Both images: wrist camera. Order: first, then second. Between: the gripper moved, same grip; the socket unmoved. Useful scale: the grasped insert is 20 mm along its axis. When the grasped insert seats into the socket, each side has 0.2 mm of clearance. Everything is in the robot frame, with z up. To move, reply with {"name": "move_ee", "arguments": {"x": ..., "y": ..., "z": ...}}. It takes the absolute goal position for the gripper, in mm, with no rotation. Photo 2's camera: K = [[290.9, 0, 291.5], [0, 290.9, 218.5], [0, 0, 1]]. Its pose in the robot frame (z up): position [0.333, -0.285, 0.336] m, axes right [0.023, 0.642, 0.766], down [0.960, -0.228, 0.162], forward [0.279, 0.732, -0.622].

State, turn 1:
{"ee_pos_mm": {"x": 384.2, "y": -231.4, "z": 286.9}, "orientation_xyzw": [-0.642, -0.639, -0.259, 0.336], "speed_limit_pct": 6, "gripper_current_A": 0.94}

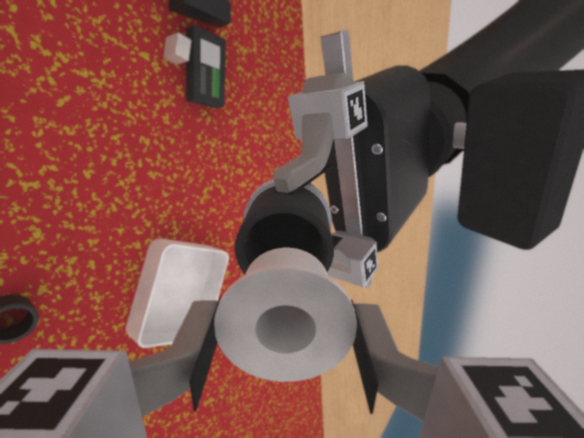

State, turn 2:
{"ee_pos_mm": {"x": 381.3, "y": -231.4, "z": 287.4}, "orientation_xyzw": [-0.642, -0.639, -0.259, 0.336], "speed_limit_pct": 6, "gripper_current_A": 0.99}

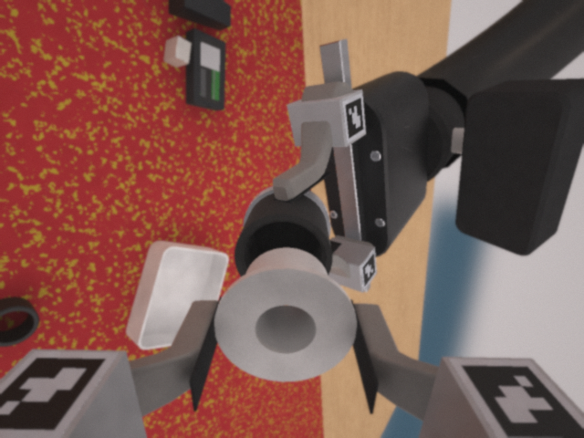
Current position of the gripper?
{"x": 381.3, "y": -231.4, "z": 287.4}

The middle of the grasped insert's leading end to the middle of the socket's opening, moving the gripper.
{"name": "move_ee", "arguments": {"x": 376.2, "y": -225.5, "z": 280.9}}

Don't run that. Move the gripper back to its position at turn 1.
{"name": "move_ee", "arguments": {"x": 384.2, "y": -231.4, "z": 286.9}}
